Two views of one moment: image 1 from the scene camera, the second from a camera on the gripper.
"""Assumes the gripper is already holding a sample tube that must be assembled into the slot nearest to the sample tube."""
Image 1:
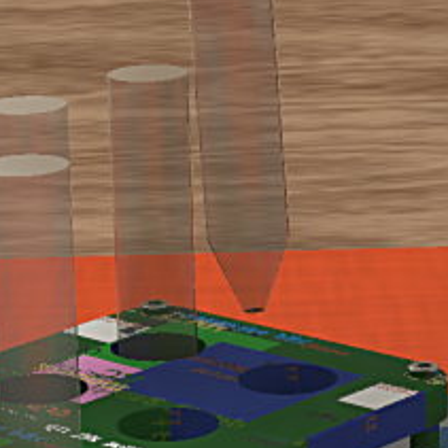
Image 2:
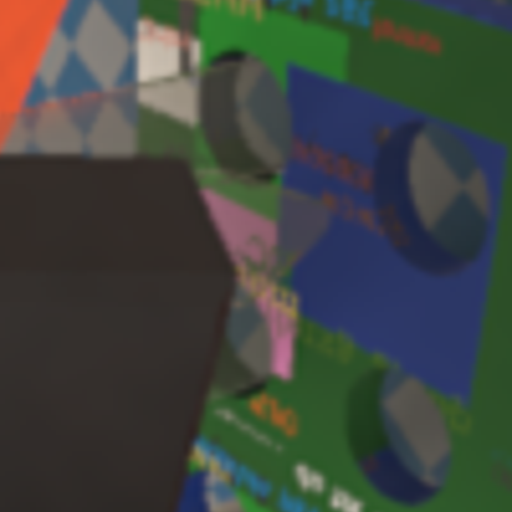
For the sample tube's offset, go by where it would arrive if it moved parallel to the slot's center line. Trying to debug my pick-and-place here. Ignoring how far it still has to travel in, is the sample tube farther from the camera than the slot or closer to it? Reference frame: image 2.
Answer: Farther
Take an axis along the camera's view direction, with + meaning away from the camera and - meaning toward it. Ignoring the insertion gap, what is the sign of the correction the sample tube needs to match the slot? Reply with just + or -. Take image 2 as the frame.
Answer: -
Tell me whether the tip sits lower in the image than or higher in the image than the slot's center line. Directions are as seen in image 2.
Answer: higher
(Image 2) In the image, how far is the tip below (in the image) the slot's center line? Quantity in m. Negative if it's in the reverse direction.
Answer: -0.0019
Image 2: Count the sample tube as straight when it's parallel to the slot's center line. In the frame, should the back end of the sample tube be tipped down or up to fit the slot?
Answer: down
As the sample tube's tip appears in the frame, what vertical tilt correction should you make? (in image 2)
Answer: Tip tilted up
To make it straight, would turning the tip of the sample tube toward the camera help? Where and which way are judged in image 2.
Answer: No
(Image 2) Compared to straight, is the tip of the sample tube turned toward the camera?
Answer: Yes
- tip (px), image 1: (254, 310)
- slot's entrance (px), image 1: (287, 378)
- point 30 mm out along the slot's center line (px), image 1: (283, 206)
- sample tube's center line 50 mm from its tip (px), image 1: (231, 17)
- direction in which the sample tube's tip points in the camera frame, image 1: [0.09, 0.98, 0.18]
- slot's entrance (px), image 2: (429, 198)
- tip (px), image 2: (319, 215)
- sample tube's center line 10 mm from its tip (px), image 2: (247, 232)
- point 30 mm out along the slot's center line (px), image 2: (228, 265)
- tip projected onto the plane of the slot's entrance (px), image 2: (388, 193)
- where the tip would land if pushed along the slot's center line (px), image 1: (256, 374)
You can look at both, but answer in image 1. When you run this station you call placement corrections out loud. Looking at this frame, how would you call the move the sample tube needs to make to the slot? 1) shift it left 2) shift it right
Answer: 2
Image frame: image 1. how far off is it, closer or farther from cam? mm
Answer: farther, 2.7 mm
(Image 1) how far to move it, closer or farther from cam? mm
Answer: closer, 2.7 mm
